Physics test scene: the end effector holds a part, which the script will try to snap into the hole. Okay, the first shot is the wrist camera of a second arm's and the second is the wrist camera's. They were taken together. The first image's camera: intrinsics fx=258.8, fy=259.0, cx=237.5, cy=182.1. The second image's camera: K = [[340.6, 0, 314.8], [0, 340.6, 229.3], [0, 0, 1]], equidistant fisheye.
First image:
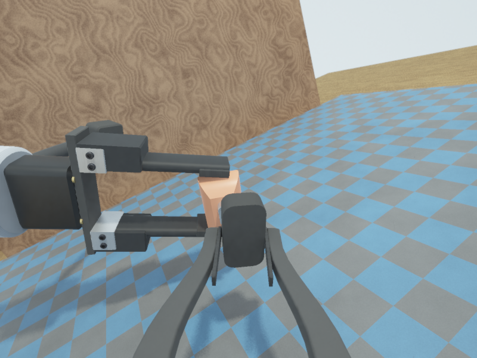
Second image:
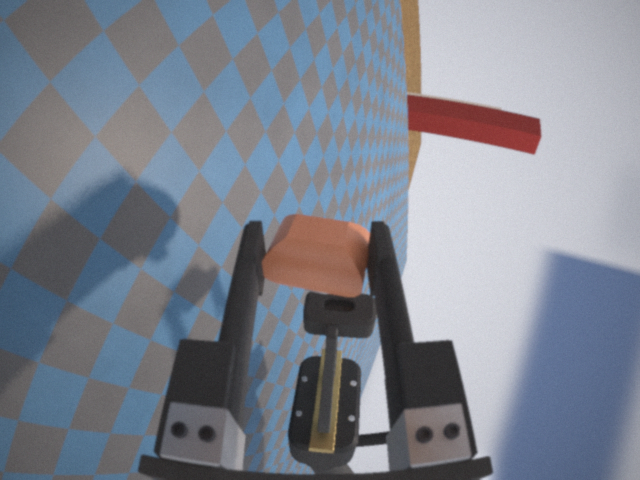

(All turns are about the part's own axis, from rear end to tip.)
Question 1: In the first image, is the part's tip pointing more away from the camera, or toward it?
toward

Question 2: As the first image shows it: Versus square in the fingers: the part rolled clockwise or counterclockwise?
counterclockwise
